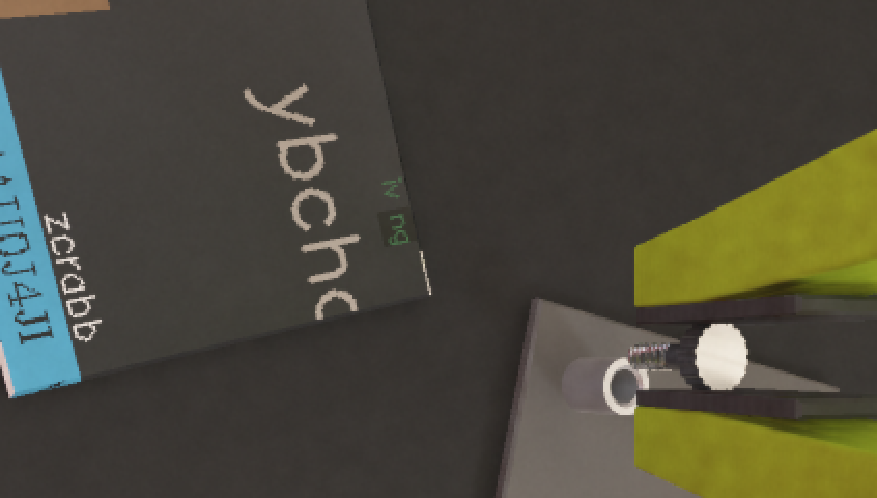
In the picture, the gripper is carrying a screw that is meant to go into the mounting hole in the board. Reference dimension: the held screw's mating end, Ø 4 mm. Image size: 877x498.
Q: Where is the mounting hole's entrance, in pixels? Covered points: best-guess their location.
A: [626, 386]
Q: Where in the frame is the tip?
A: [637, 356]
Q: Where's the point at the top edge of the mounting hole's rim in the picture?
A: [626, 369]
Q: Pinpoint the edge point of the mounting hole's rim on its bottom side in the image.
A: [626, 403]
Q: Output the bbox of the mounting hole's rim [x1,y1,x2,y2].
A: [612, 369, 640, 403]
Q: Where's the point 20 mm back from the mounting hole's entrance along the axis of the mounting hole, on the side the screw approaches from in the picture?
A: [711, 389]
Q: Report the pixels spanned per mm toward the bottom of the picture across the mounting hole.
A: 6.4
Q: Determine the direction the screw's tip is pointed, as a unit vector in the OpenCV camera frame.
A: [-0.58, 0.00, 0.81]
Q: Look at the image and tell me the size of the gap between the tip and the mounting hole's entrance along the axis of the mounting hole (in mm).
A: 8 mm
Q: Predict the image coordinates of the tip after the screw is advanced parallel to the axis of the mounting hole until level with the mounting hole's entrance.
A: [603, 356]
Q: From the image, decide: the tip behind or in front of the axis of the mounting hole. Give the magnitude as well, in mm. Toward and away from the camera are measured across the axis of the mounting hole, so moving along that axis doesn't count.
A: In front, 5 mm
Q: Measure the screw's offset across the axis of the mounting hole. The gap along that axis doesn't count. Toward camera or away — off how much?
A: 5 mm toward the camera.
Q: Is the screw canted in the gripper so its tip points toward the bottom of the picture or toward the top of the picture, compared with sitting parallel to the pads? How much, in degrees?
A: 0 degrees
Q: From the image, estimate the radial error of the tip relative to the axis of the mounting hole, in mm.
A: 6 mm
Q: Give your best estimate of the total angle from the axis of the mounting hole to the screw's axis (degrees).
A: 0 degrees
